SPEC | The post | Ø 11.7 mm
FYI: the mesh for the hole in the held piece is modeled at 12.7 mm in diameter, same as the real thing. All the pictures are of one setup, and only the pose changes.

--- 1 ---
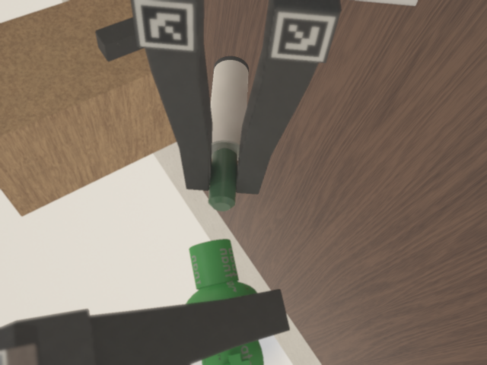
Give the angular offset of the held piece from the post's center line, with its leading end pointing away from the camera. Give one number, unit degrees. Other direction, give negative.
-14
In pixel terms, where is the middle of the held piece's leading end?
(209, 244)

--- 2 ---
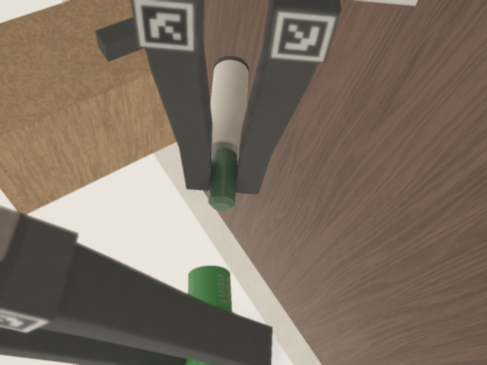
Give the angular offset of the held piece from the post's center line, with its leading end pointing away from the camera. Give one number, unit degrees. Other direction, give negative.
5
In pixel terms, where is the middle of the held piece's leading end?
(209, 274)

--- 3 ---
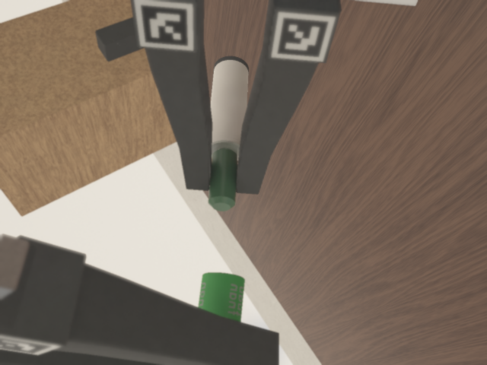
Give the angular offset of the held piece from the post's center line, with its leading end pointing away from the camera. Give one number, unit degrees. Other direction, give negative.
-8
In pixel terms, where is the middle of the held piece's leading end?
(223, 276)

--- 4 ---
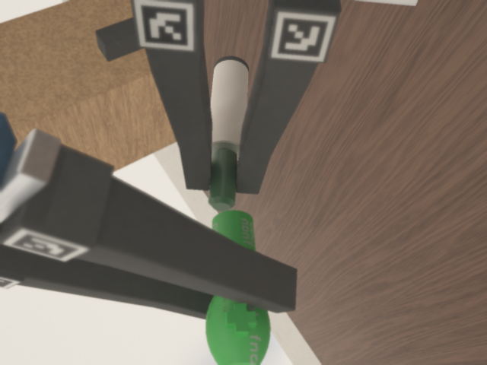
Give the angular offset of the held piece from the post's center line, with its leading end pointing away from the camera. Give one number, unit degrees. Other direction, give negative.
6
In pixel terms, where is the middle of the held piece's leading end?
(232, 221)

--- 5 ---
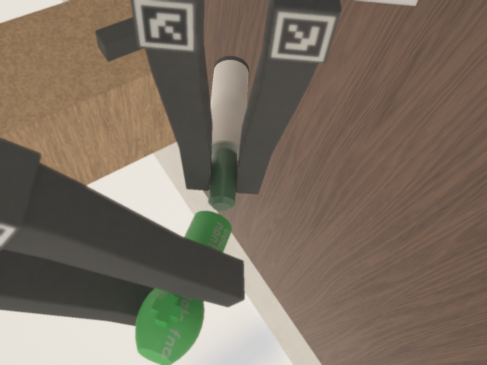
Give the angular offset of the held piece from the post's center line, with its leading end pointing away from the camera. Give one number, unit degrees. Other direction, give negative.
8
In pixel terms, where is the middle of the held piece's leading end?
(213, 223)
